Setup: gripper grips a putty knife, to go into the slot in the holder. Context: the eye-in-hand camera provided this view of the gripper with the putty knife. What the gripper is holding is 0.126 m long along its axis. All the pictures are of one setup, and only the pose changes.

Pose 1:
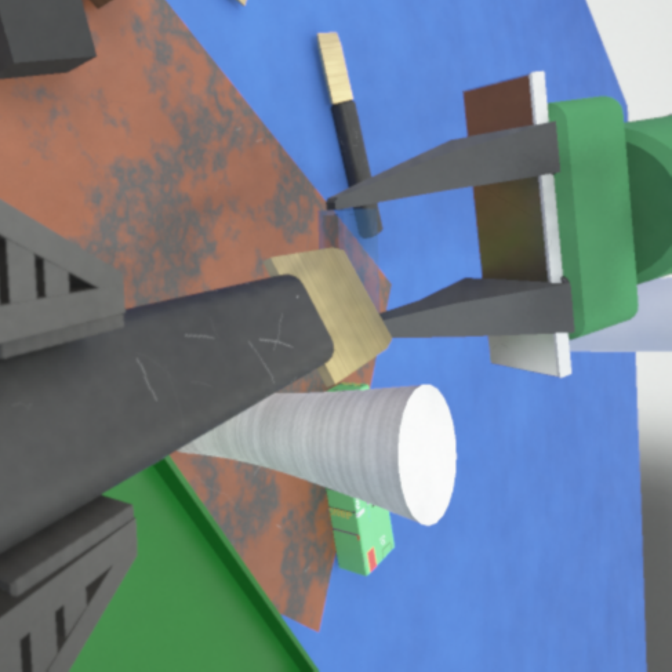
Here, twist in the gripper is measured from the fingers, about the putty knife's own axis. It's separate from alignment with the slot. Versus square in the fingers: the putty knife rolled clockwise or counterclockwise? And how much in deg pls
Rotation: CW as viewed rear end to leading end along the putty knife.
counterclockwise, 27 degrees
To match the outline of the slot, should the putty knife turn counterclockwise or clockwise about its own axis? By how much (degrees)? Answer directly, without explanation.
clockwise, 27 degrees
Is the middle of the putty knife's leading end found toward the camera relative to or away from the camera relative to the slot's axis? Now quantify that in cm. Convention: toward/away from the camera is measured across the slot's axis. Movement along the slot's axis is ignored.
toward, 0.6 cm
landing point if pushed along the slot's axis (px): (366, 294)

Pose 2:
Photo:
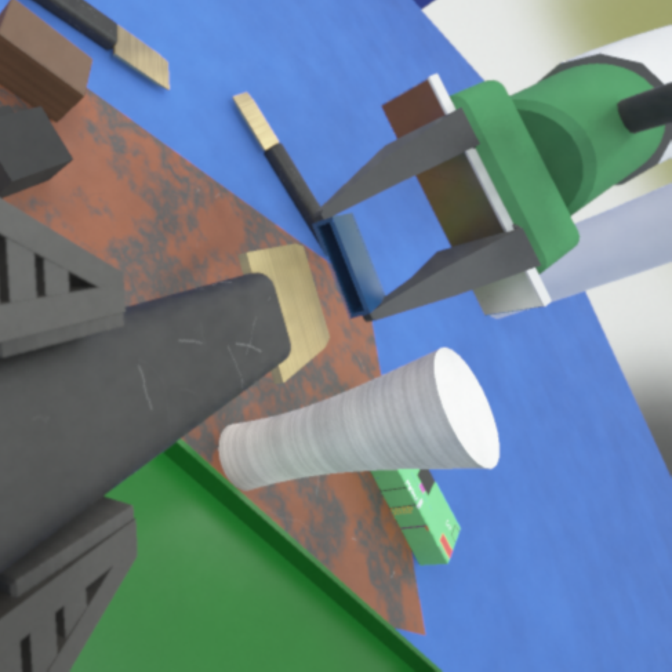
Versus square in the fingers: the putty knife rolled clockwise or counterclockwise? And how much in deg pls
counterclockwise, 14 degrees
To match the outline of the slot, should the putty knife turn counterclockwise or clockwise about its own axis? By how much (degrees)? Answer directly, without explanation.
counterclockwise, 4 degrees
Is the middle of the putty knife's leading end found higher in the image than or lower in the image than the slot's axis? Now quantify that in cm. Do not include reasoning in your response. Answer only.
lower, 0.2 cm
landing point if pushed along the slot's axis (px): (341, 276)

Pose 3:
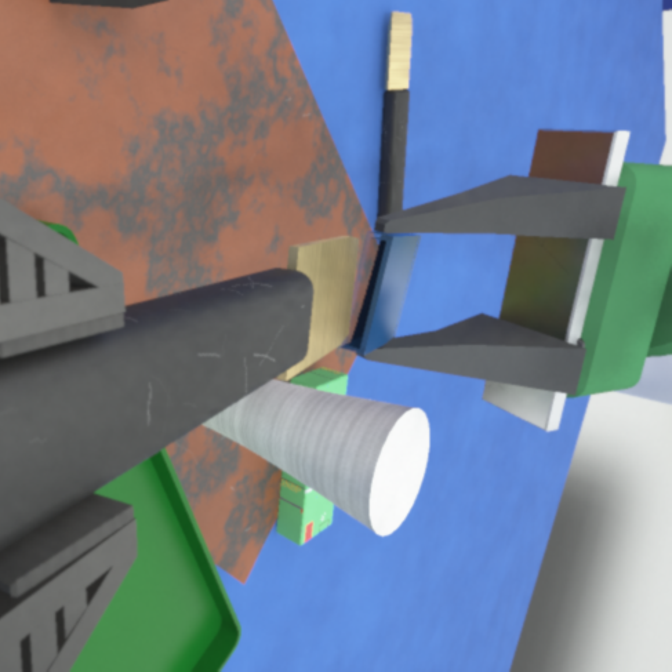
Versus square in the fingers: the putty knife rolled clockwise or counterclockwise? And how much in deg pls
clockwise, 8 degrees
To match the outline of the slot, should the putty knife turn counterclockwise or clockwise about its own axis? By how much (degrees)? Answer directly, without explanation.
clockwise, 6 degrees
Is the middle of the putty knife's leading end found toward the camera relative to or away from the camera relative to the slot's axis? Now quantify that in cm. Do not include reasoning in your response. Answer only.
away, 0.1 cm
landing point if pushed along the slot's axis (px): (355, 285)
